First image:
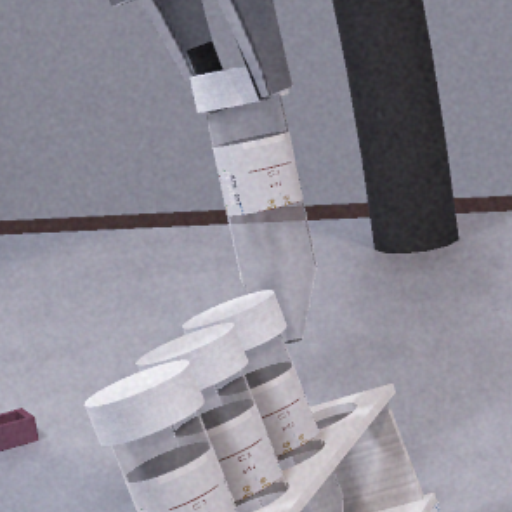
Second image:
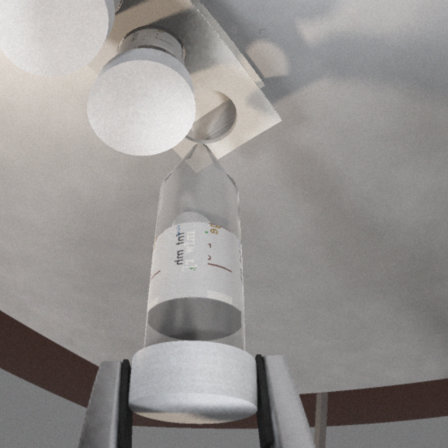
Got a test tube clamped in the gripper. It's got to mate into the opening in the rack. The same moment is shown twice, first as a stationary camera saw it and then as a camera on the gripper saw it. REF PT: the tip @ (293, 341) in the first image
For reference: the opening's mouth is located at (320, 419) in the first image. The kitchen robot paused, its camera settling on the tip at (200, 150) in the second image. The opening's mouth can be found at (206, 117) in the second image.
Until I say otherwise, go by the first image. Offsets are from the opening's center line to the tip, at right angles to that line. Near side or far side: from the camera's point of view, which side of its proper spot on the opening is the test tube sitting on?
Near side
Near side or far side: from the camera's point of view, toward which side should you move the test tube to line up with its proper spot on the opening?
Far side
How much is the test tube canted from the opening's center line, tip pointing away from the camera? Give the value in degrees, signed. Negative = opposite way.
-0.8
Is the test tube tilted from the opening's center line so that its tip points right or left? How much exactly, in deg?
left, 9.0 deg
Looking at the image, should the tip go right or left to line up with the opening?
left
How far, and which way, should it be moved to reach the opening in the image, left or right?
1.2 mm left
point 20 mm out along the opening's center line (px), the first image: (300, 369)
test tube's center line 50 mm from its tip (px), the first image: (265, 206)
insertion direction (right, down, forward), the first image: [0.35, 0.93, 0.11]
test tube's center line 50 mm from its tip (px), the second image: (197, 251)
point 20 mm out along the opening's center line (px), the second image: (208, 138)
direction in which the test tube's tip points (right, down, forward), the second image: [0.03, -0.86, 0.51]
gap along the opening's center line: 31.4 mm
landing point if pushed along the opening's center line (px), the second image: (197, 115)
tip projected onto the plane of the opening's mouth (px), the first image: (324, 420)
